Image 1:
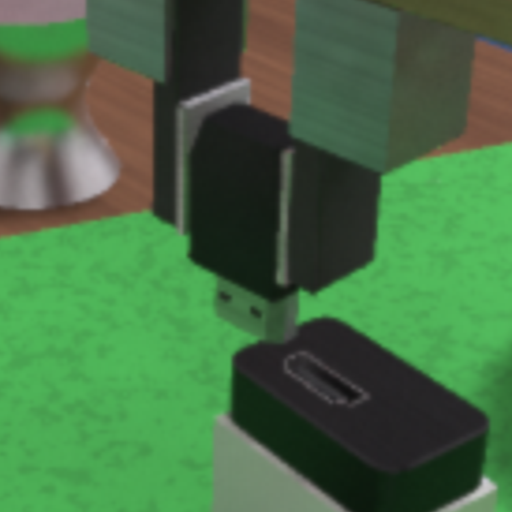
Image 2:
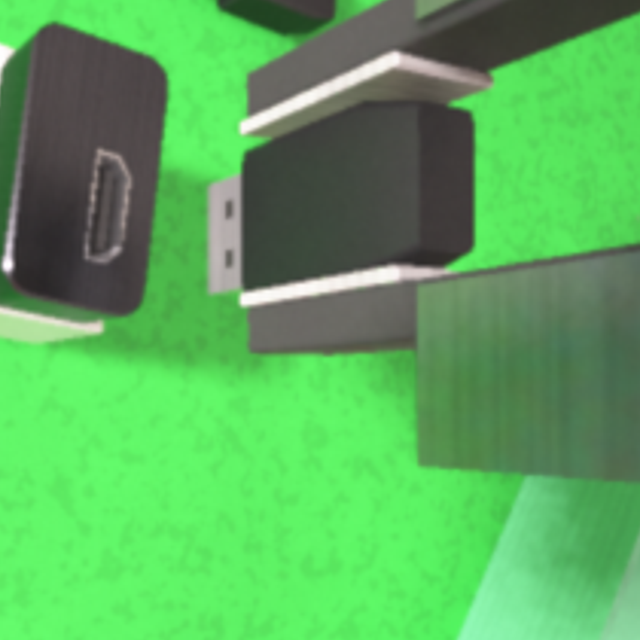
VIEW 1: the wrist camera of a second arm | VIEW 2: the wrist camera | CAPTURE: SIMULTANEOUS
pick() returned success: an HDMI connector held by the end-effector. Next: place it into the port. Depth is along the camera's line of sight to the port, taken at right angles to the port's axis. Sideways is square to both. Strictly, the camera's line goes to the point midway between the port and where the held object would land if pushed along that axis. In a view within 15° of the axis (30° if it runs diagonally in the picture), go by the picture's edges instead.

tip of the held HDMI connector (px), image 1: (250, 324)
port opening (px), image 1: (321, 379)
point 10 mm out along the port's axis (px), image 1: (325, 323)
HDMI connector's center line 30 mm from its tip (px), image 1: (257, 137)
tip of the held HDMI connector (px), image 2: (221, 241)
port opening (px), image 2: (108, 208)
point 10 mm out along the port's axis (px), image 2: (151, 190)
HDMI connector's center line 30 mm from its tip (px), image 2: (428, 183)
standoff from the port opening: 11.5 mm
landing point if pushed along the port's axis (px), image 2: (167, 256)
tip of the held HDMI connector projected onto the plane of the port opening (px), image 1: (247, 389)
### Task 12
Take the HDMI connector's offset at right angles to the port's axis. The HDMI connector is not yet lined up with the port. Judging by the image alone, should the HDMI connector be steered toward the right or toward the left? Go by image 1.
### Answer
Toward the right
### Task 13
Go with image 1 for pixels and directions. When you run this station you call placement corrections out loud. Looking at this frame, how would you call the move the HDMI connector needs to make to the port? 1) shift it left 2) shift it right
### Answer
2
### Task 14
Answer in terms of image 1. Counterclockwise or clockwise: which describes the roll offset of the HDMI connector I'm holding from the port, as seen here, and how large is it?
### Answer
Counterclockwise, 8°.
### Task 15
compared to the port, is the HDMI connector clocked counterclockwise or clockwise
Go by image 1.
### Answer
counterclockwise
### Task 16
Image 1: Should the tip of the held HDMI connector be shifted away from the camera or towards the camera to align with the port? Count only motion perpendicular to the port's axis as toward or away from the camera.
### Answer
away
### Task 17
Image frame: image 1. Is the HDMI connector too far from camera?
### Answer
No
